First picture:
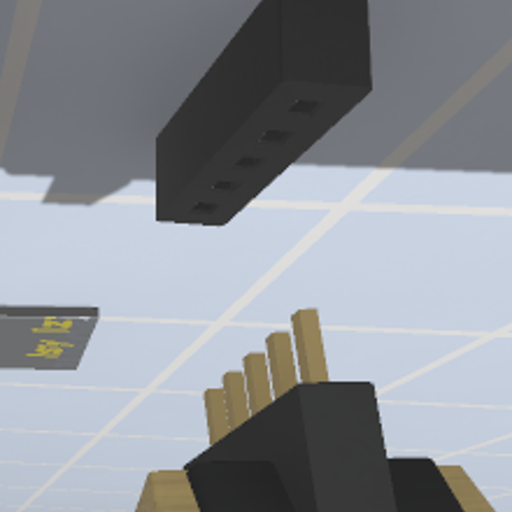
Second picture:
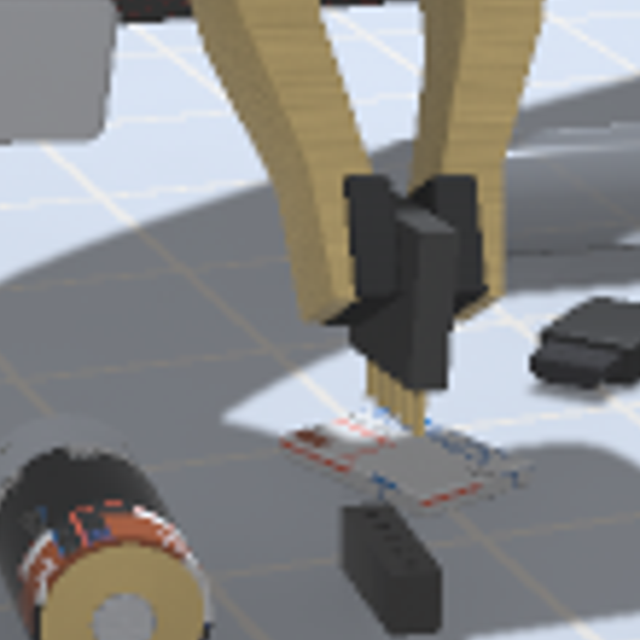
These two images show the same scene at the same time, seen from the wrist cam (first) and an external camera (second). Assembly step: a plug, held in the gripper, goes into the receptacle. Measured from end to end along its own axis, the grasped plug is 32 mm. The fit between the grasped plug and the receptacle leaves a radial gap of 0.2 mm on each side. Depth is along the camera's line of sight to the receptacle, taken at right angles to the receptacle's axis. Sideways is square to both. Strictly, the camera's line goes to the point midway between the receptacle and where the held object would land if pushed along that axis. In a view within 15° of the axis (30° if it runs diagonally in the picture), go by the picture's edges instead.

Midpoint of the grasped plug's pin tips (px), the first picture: (253, 355)
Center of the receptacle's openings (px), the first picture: (248, 164)
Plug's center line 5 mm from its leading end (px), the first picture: (260, 405)
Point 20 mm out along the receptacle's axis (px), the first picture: (252, 356)
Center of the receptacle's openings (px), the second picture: (391, 538)
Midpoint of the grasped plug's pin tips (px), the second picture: (394, 416)
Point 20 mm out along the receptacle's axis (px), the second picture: (393, 415)
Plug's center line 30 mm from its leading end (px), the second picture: (408, 221)
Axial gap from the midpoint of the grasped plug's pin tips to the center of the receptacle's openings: 20 mm
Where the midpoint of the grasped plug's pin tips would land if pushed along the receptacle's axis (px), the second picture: (391, 538)
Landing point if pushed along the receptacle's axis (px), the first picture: (249, 164)

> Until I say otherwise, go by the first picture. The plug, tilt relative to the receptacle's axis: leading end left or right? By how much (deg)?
Left, 6°

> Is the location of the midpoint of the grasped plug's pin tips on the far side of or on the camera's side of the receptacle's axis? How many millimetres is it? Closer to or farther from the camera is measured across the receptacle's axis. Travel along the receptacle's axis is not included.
0 mm

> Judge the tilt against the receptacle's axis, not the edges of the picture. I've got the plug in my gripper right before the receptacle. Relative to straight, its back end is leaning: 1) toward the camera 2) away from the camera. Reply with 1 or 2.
1

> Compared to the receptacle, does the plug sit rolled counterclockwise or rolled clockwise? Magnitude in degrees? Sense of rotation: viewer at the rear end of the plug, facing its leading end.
Counterclockwise, 4°

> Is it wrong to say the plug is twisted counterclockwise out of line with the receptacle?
No

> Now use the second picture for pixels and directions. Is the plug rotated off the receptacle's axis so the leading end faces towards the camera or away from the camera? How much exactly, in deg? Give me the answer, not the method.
Towards, 6°

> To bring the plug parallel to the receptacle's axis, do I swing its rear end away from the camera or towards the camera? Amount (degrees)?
Towards, 6°
